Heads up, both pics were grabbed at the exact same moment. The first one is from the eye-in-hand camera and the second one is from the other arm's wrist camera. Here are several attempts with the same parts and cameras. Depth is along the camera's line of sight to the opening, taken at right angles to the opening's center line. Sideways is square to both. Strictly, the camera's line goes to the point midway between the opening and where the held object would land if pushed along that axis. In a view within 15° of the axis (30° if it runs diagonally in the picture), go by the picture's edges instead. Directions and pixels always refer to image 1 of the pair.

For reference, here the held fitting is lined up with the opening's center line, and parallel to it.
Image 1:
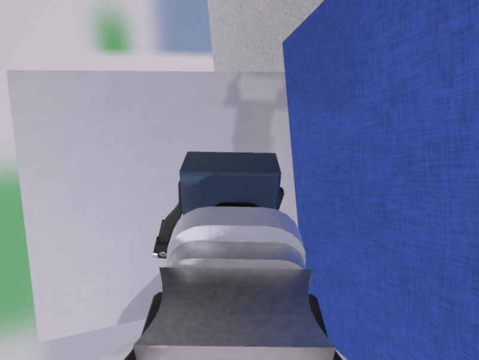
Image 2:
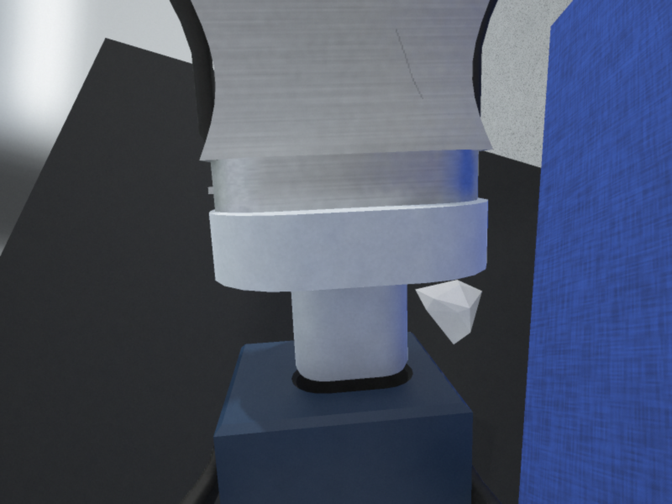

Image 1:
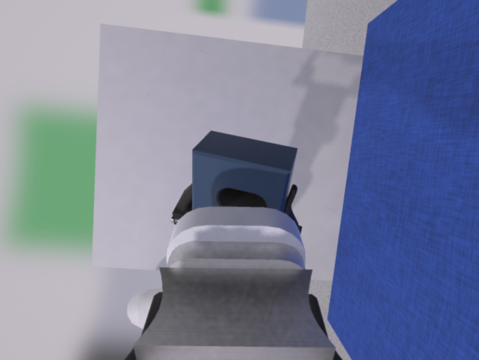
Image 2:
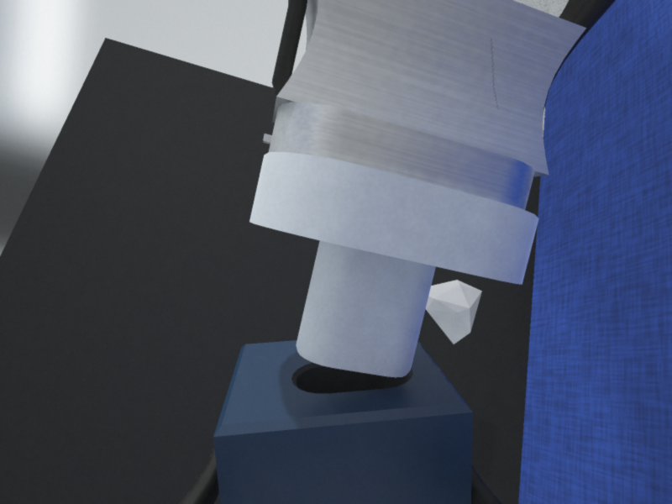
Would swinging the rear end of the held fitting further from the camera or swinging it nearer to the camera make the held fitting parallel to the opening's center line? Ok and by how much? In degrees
10° further

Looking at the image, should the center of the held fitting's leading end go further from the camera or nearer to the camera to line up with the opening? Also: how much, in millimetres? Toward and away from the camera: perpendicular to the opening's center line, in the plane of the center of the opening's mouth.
5.6 mm nearer

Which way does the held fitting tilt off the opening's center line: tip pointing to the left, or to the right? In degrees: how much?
14° left
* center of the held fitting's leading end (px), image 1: [236, 217]

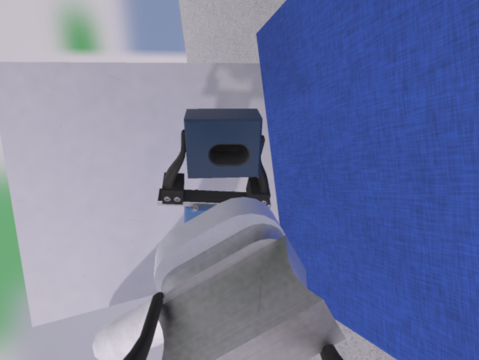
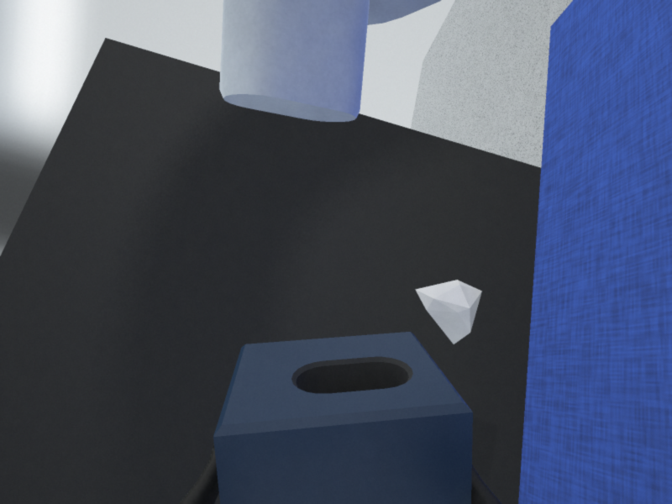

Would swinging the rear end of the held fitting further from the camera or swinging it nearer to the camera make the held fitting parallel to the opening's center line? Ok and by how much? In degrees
1° further

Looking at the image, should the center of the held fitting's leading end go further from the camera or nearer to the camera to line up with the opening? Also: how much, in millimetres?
12.2 mm nearer

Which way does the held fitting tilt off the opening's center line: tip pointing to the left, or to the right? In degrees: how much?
7° left
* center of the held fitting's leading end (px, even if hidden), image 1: [215, 220]

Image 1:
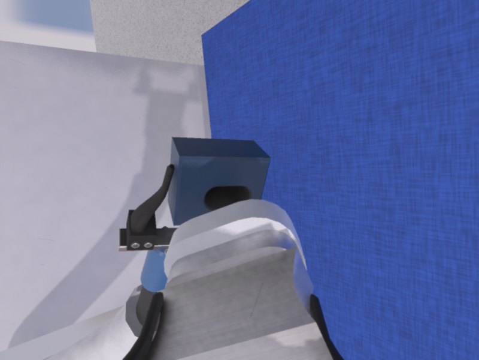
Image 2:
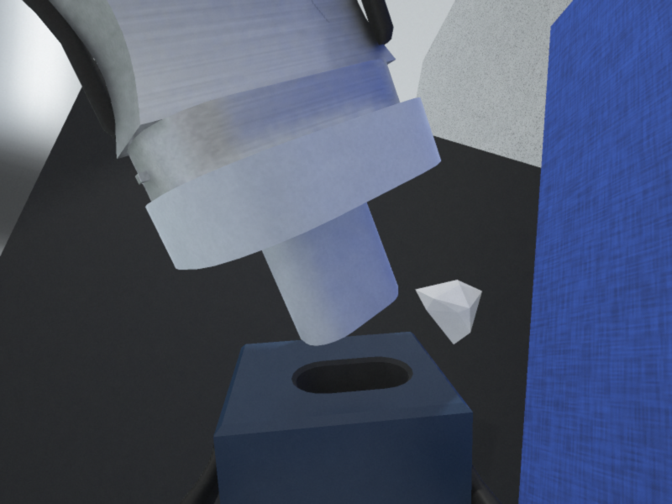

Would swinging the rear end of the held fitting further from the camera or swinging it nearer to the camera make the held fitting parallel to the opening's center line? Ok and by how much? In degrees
10° further

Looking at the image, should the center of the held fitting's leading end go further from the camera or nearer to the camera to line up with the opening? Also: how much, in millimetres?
2.3 mm nearer

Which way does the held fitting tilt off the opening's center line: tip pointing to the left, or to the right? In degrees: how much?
16° right
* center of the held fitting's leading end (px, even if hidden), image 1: [236, 217]

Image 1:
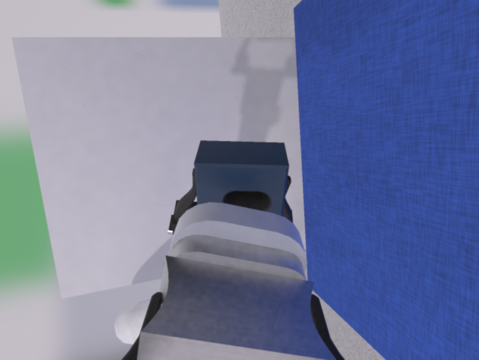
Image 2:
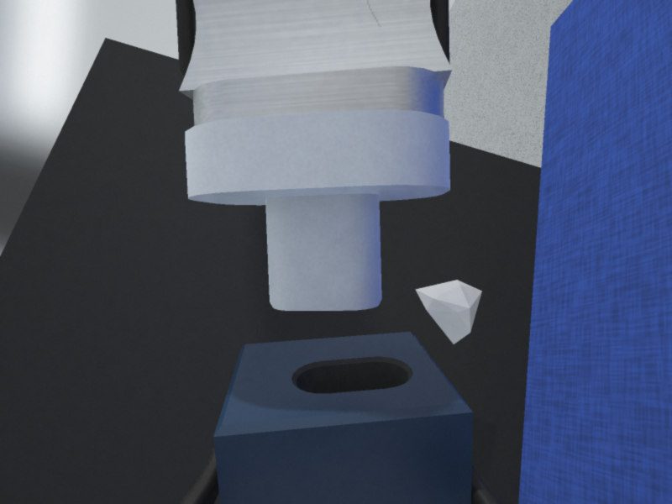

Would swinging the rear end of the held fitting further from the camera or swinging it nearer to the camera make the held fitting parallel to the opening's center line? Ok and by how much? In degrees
7° further

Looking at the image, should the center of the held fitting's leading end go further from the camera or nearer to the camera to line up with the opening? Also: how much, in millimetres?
2.8 mm further

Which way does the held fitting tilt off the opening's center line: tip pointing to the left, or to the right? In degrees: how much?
1° left
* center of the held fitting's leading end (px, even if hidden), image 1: [236, 217]
